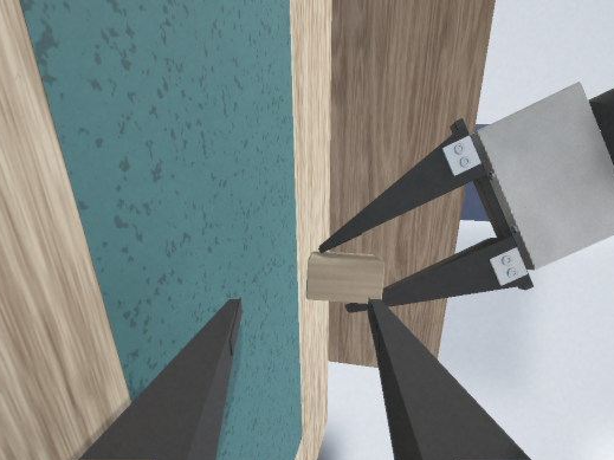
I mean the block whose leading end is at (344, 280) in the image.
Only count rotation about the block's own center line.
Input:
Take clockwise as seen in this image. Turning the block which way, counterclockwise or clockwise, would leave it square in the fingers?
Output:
Counterclockwise
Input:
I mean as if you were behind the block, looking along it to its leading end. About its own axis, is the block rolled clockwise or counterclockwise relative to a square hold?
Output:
Counterclockwise
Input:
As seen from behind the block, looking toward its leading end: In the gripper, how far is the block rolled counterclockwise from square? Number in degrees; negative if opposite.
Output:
28.7
